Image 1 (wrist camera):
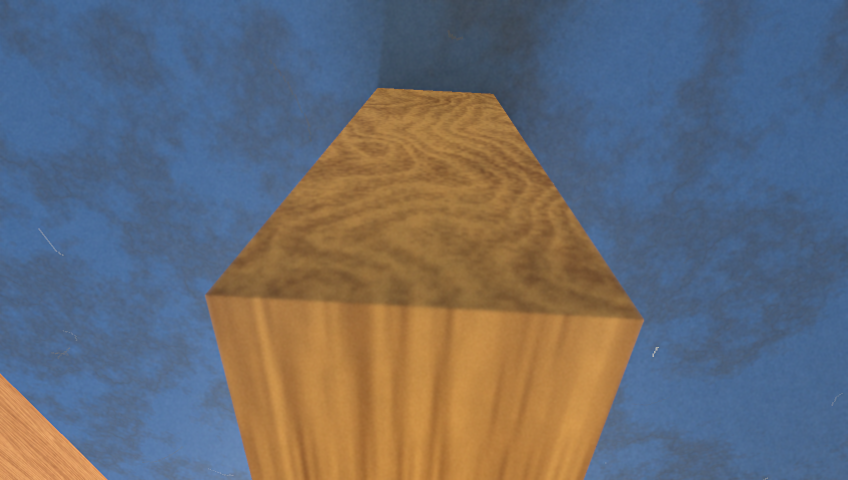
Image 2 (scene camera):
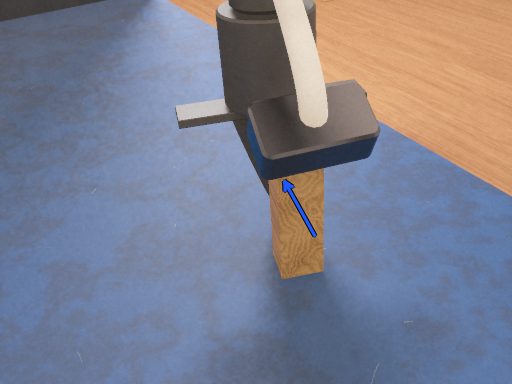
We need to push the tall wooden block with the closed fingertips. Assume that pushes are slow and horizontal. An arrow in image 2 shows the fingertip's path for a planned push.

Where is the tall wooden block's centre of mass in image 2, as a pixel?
(296, 212)
